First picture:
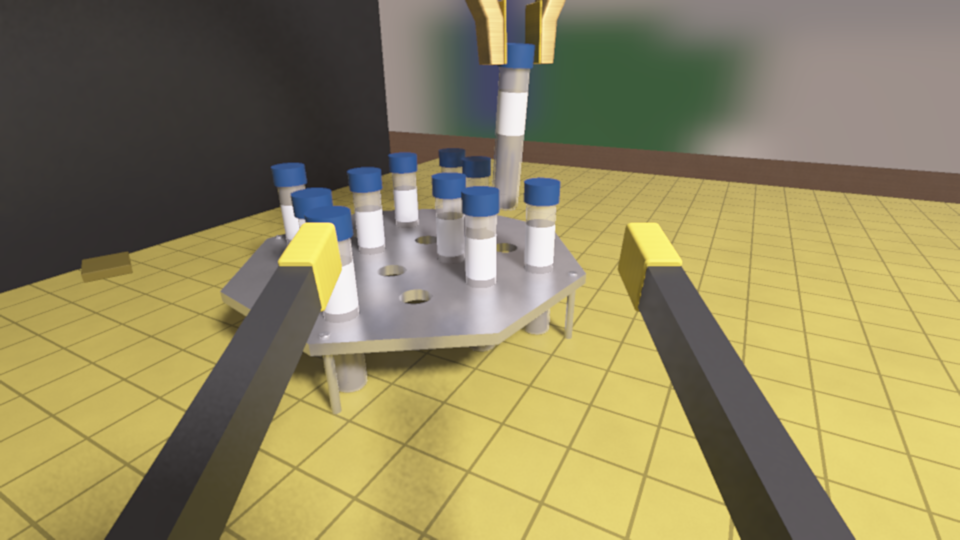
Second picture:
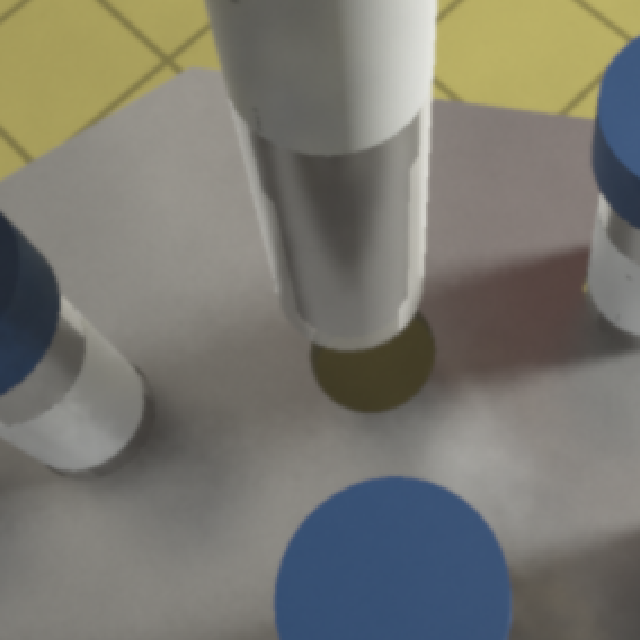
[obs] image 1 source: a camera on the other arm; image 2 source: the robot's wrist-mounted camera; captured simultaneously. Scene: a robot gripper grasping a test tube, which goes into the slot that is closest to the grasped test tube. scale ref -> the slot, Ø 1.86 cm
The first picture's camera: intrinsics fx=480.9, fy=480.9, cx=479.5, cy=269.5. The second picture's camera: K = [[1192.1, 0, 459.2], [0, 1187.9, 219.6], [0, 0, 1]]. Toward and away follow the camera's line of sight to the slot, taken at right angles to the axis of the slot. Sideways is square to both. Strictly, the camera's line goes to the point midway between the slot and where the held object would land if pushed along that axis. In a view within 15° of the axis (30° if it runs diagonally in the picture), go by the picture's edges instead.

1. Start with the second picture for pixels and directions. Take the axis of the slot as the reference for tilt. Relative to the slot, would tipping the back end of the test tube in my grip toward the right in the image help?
No
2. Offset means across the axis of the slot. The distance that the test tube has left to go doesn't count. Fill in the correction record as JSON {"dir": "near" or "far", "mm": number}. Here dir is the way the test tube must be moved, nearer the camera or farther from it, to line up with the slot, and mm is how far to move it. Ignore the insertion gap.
{"dir": "far", "mm": 1}
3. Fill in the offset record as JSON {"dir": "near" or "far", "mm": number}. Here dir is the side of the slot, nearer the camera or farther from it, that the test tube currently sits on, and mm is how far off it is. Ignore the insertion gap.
{"dir": "near", "mm": 1}
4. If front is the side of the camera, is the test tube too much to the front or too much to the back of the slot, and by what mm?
Too much to the front, 1 mm.
